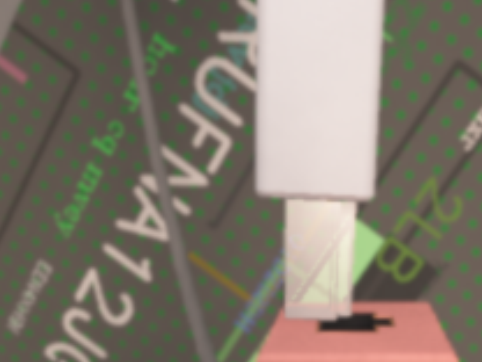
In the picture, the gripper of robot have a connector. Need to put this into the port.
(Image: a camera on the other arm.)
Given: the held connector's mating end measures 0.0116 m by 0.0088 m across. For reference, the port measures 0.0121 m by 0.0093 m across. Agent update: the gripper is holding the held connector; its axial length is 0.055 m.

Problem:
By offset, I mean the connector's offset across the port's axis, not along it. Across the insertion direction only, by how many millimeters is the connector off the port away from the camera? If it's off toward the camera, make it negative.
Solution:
+3.4 mm

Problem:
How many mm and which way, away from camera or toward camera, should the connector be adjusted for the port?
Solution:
3.4 mm toward the camera.

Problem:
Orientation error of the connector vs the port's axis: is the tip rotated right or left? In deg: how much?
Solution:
Left, 3 degrees

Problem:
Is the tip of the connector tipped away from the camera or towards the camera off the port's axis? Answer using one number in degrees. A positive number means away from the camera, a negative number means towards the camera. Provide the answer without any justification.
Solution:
-3

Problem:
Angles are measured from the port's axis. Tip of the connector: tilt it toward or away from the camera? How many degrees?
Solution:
Away, 3°

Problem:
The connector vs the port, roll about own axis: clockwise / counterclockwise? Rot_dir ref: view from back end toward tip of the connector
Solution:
Counterclockwise

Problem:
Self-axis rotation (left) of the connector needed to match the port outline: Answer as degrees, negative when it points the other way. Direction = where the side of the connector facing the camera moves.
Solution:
7
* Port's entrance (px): [347, 321]
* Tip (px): [308, 312]
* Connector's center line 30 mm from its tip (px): [315, 72]
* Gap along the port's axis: 0.5 mm
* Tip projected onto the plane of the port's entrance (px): [308, 316]
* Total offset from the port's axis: 6.3 mm
